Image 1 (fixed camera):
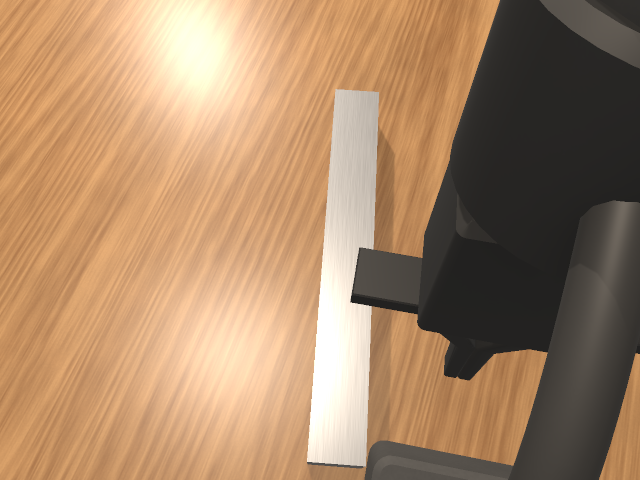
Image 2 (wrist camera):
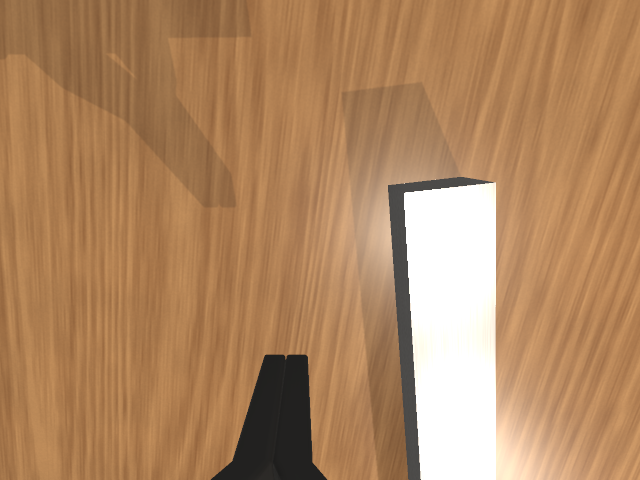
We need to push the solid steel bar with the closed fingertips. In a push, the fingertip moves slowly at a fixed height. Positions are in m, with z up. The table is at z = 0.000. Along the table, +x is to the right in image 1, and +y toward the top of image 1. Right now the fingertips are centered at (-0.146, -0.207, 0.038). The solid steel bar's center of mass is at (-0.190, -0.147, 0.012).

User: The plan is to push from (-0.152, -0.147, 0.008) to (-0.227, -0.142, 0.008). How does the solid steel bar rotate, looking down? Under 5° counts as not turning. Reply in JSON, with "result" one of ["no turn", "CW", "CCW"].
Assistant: {"result": "CCW"}
